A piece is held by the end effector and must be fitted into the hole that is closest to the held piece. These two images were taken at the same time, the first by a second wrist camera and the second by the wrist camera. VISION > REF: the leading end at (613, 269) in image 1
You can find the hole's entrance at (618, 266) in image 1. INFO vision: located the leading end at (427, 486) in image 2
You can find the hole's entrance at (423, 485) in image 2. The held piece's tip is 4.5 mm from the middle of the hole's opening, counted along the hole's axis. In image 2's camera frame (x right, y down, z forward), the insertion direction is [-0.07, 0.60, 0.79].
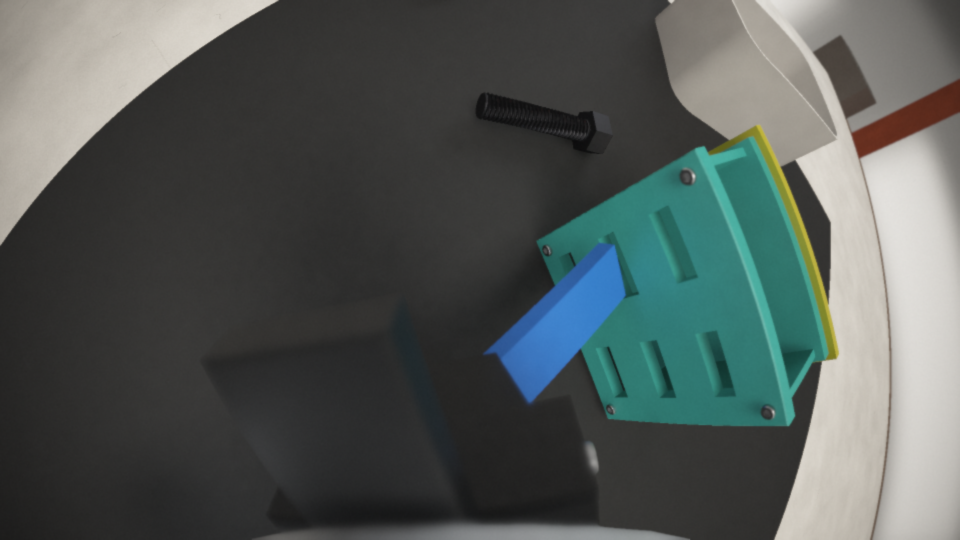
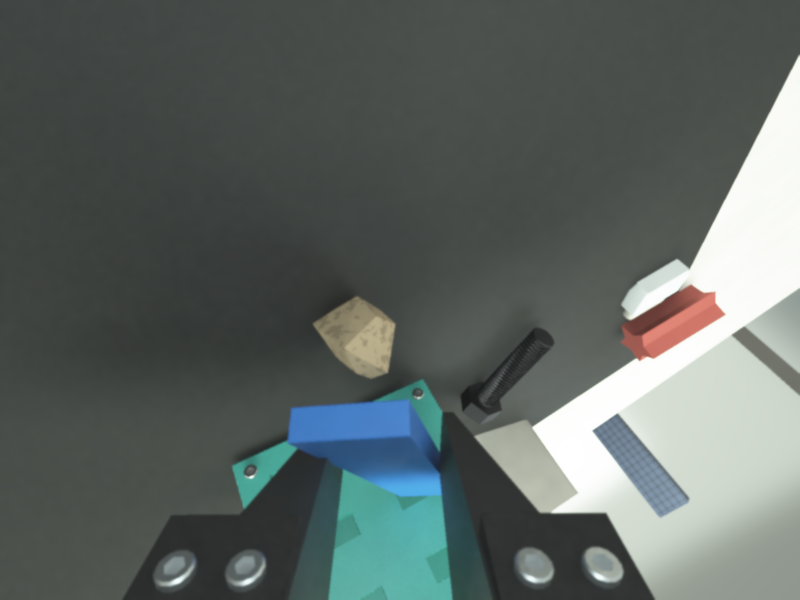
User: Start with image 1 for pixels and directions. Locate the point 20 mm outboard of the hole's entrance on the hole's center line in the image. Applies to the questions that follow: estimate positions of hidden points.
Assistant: (575, 287)
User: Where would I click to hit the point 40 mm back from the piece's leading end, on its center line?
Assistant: (532, 354)
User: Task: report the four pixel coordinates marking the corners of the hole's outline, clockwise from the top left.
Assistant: (598, 238), (613, 231), (639, 294), (622, 298)
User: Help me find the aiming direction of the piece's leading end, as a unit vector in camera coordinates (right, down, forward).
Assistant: [0.69, -0.56, 0.45]
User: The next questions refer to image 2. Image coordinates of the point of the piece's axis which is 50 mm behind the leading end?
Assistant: (402, 465)
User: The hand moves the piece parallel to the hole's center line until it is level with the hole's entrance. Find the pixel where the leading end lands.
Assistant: (426, 489)
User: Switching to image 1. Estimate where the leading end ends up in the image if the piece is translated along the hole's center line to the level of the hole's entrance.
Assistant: (622, 264)
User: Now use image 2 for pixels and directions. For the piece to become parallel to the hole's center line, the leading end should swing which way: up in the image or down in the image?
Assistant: down
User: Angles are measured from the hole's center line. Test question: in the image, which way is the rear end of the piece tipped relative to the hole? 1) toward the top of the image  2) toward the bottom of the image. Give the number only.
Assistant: 2
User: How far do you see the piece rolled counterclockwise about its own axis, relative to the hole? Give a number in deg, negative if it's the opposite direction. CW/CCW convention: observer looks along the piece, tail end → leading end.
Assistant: -27
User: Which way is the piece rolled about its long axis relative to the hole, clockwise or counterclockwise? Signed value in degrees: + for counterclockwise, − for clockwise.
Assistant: -27
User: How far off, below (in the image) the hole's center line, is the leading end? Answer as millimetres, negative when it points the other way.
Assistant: 1.6
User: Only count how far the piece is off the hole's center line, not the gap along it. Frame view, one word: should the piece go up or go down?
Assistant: up
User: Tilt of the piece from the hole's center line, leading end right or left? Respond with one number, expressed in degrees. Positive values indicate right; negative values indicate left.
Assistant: 14
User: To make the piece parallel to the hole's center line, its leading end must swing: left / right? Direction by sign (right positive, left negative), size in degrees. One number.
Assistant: -14
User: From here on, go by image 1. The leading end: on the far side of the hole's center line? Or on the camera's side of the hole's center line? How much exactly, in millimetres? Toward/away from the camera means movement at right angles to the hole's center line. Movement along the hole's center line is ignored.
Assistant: camera's side, 1.7 mm
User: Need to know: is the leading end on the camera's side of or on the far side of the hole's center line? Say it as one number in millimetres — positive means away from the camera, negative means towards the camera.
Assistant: -1.7
